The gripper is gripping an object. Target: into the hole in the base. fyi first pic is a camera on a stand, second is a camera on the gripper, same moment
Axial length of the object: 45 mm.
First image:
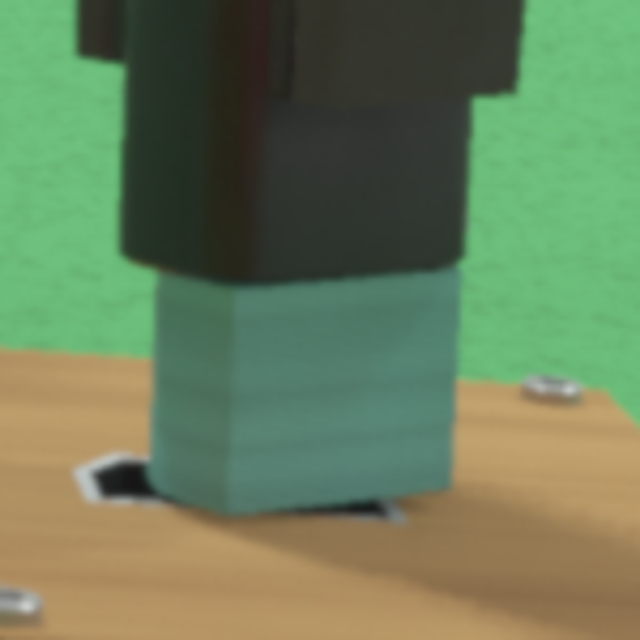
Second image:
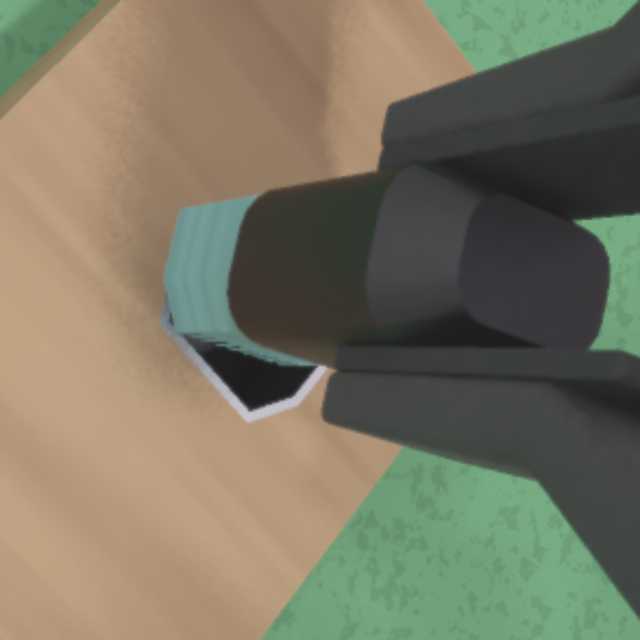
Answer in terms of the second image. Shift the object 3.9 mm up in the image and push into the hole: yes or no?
No. That move goes the wrong way. Tilt the object's rear end 3 degrees up in the image, pivoting on its tip. Turn it 30 degrees clockwise, as seen from its rear end. Move the object 3.9 mm down in the image. Then slide it straight in.
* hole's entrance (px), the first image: [233, 486]
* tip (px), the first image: [282, 486]
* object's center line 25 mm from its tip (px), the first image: [296, 152]
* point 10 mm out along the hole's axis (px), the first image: [246, 355]
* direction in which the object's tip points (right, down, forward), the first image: [-0.02, 0.99, 0.16]
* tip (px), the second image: [240, 292]
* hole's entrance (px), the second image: [245, 324]
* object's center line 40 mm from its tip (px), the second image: [494, 278]
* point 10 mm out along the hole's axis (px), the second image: [294, 319]
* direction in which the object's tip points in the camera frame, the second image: [-0.44, 0.00, 0.90]
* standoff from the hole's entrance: 0.7 mm
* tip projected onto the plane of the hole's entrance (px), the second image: [237, 292]
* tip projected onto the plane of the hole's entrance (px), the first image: [281, 496]
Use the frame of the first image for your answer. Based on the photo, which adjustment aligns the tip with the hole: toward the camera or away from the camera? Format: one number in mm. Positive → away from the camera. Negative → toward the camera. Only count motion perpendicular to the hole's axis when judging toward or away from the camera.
1.5
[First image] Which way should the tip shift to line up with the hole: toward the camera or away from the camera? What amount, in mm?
away, 1.5 mm
